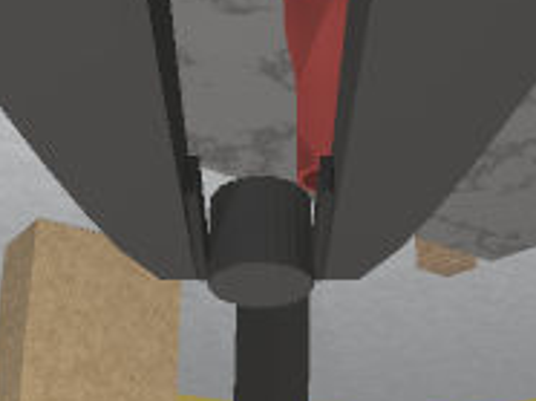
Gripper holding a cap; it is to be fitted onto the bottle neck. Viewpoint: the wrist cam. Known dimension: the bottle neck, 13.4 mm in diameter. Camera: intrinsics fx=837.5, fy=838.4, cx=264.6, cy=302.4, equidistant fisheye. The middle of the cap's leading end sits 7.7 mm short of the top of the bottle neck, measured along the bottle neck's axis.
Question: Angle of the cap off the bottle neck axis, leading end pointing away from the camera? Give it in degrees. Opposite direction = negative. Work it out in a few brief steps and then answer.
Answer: If it were straight, the cap would be seen about 67° from end-on
It's seen about 59° from end-on
Its back end leans 67 - 59 = 8° towards the camera, so its leading end points away from the camera
Answer: 8

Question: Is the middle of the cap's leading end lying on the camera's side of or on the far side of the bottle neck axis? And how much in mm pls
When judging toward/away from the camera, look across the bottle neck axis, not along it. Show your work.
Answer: Leading end at [260, 202], bottle neck at [330, 180]
Gap along the axis ≈ 7.7 mm
Pushed straight on, it lands at [261, 164]
Its miss has a component of 15.3 px towards the camera
Scale that way ≈ 2.27 px/mm
Offset = 15.3 / 2.27 = 6.7 mm
Answer: 6.7 mm to the camera's side

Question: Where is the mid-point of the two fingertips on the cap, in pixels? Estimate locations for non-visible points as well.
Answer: [260, 264]

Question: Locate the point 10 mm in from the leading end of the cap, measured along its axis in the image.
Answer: [260, 251]

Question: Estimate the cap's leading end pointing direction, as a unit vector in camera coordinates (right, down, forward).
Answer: [-0.01, -0.92, 0.40]

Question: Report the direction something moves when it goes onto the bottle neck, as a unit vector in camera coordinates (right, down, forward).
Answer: [0.02, -0.96, 0.29]

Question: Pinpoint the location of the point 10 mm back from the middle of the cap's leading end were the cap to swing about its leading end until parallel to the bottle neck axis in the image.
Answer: [259, 254]
